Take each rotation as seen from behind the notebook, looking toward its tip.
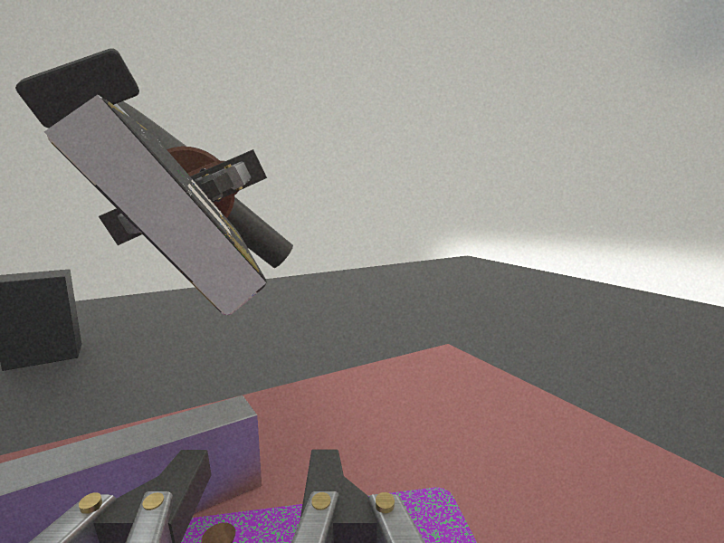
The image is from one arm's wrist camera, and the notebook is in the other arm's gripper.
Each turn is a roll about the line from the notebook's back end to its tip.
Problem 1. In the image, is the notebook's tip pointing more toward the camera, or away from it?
Toward

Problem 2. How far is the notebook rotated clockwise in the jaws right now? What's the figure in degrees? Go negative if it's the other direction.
13

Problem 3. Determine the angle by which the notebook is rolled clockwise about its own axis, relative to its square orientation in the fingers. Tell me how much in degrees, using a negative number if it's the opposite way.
13
